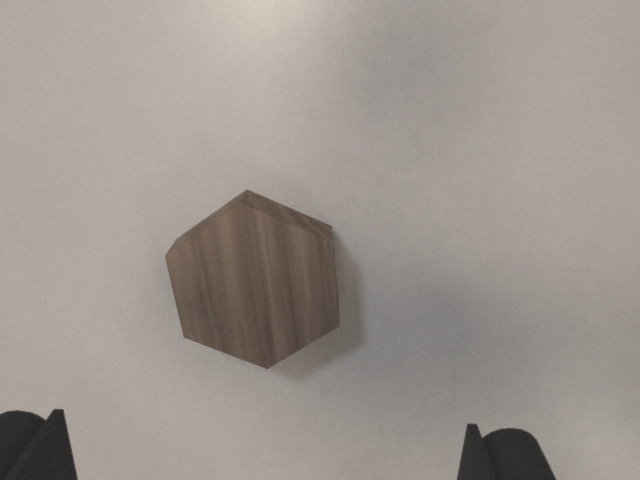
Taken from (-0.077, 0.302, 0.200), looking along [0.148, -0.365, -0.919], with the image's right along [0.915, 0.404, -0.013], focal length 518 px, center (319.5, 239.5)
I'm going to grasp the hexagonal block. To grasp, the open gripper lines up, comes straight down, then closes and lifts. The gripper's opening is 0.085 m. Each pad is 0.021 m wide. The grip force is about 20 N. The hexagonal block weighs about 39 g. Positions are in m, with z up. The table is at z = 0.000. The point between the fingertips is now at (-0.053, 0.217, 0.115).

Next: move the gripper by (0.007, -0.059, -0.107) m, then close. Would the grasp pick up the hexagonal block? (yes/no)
no

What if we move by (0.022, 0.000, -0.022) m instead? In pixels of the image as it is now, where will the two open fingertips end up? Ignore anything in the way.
(192, 409) and (513, 420)

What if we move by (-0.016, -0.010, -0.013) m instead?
(21, 410) and (368, 422)

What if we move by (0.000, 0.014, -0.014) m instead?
(112, 359) and (477, 372)

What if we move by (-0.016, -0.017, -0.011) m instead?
(11, 440) and (356, 453)

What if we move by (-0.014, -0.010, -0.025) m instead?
(55, 382) and (372, 393)
